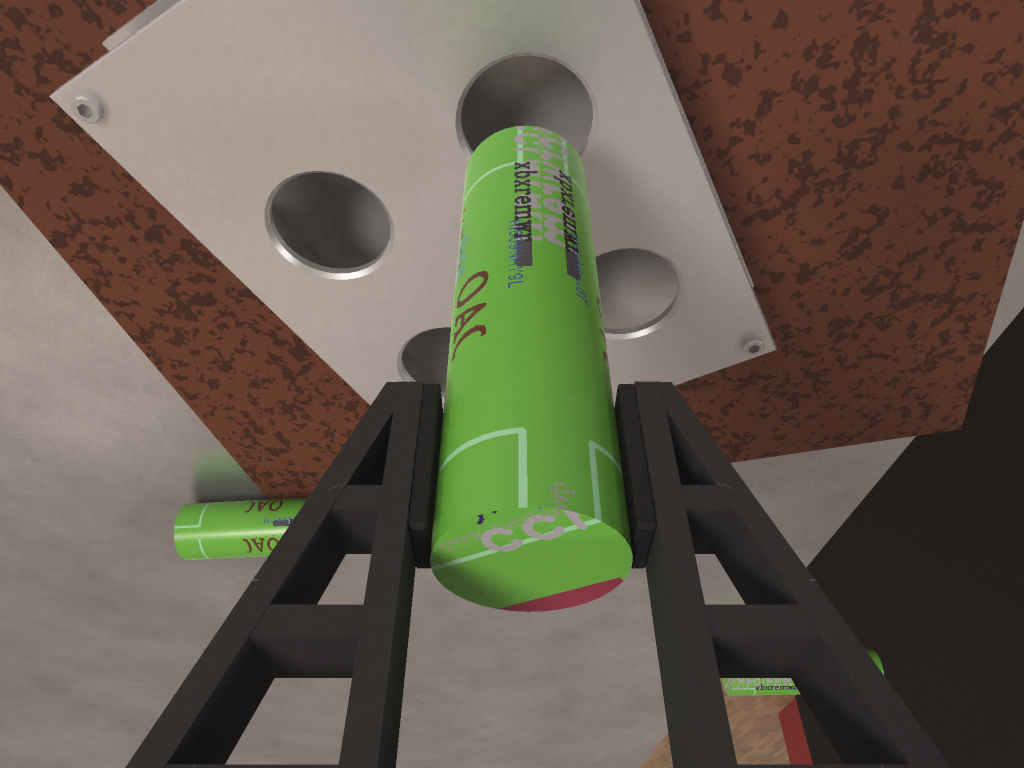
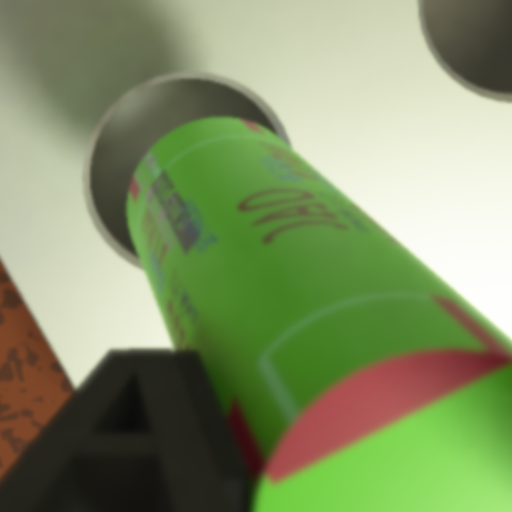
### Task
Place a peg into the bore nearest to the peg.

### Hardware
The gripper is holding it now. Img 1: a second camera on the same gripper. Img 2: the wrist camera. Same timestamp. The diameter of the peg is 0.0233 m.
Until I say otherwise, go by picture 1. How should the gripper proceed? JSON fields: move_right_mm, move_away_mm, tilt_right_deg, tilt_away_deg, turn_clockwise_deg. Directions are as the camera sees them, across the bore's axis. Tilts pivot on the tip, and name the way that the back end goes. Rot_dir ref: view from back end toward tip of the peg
{"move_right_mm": 0.8, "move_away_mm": -0.8, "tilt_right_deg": 0, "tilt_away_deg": 0, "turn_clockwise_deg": 0}
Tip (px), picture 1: (524, 182)
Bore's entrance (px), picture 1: (527, 125)
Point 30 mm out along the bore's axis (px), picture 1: (529, 202)
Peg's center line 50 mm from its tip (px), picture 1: (527, 363)
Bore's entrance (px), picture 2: (188, 177)
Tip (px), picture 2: (218, 207)
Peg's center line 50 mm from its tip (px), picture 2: (313, 343)
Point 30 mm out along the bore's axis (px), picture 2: (223, 230)
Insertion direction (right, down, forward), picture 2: [0.00, -0.17, 0.98]
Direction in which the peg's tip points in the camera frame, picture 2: [0.00, -0.17, 0.98]
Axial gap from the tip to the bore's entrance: 21.5 mm
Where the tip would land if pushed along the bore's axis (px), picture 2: (194, 171)
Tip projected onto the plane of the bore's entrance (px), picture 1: (523, 129)
